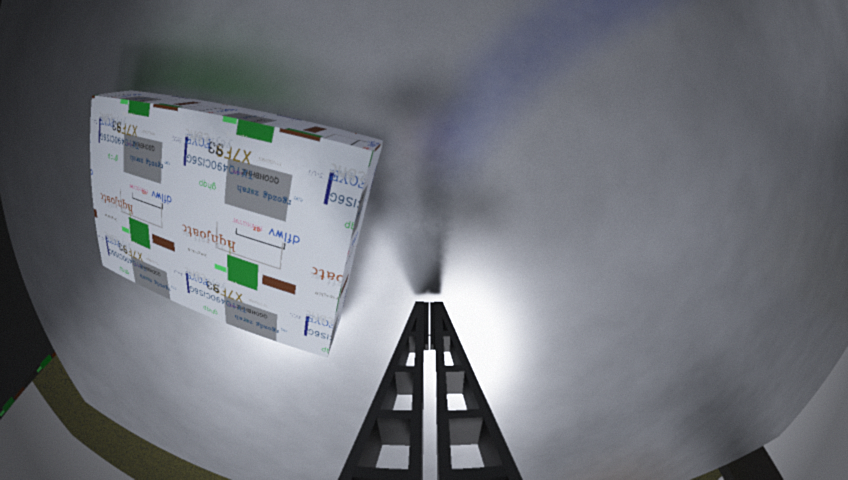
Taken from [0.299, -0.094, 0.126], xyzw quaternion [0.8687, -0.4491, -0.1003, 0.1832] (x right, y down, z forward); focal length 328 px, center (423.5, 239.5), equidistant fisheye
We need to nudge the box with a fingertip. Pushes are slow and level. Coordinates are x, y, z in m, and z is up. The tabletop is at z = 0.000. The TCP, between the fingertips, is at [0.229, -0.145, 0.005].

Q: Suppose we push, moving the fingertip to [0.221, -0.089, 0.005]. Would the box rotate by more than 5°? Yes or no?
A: No

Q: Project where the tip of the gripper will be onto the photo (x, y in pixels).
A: [314, 253]

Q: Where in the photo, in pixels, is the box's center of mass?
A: [203, 211]
